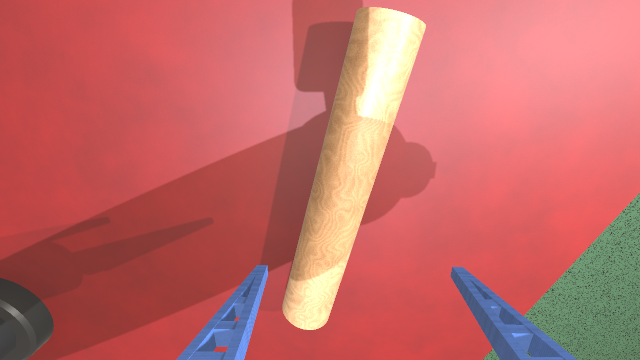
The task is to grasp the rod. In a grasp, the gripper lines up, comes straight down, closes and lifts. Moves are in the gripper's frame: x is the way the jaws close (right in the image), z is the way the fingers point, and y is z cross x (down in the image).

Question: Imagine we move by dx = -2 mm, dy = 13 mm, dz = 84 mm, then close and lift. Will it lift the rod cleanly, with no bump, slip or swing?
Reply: No.

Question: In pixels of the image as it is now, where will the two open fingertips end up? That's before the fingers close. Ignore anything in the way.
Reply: [292, 202] and [390, 203]

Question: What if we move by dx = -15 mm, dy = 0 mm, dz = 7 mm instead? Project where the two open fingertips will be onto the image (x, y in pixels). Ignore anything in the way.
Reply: [231, 256] and [400, 258]

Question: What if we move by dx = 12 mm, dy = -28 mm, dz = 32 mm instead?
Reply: [307, 166] and [458, 166]
